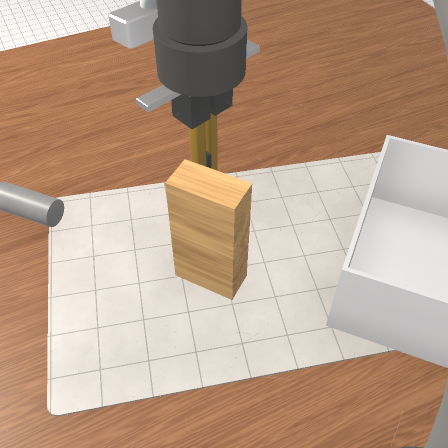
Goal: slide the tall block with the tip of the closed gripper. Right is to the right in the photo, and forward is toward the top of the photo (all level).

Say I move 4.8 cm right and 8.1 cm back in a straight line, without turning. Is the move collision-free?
No
